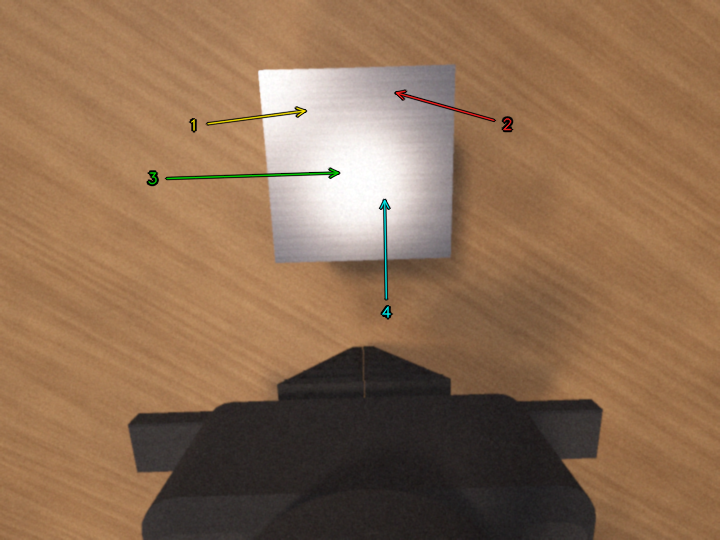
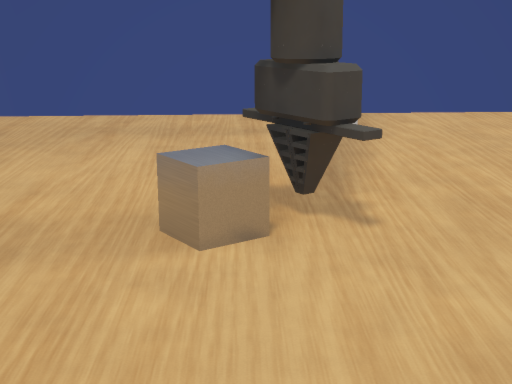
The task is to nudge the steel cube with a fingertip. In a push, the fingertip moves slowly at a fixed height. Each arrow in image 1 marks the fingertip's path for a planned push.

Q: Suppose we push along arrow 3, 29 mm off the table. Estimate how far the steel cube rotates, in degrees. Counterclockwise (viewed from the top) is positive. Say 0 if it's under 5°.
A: 0
